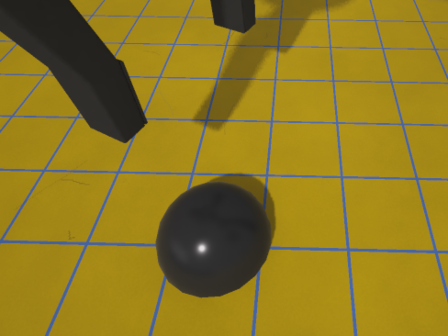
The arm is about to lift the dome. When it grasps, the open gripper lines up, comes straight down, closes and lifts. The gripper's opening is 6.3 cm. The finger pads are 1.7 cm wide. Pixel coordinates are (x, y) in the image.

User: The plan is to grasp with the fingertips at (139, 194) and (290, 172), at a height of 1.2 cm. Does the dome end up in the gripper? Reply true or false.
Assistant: false
